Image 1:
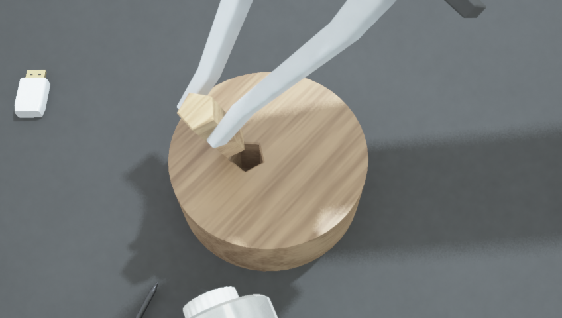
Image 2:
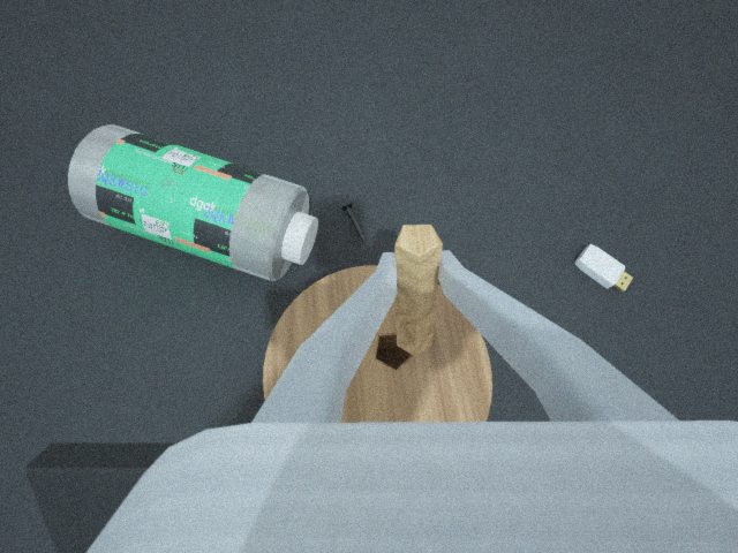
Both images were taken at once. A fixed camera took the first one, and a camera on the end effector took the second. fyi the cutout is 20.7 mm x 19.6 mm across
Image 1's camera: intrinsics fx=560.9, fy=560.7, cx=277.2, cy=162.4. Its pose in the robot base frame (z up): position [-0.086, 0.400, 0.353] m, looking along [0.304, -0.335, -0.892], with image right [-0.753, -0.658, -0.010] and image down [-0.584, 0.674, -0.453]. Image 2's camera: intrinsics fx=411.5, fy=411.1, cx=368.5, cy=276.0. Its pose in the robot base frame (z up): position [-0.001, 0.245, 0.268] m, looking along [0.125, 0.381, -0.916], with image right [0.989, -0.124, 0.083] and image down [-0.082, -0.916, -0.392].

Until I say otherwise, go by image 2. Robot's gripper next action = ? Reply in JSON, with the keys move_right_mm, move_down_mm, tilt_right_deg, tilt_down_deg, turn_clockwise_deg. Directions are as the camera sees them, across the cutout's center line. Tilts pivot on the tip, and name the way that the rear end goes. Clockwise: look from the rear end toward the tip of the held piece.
{"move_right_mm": -10.3, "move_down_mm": 3.5, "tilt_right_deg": 8, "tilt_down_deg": 17, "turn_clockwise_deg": -8}
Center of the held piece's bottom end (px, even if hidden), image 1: (231,142)
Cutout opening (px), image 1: (247,155)
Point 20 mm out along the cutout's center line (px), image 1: (245,139)
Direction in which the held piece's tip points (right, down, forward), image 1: [0.13, 0.16, 0.98]
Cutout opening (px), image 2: (393,349)
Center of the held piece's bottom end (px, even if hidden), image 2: (413,340)
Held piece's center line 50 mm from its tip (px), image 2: (416,282)
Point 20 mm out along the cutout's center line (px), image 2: (398,340)
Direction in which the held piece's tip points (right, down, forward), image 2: [0.06, 0.64, 0.76]
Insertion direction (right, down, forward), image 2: [-0.08, 0.39, 0.92]
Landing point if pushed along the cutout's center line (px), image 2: (411,344)
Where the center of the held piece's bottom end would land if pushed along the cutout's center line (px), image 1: (232,148)

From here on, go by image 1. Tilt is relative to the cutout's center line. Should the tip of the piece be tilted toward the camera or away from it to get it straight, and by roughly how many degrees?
Toward the camera, 16°
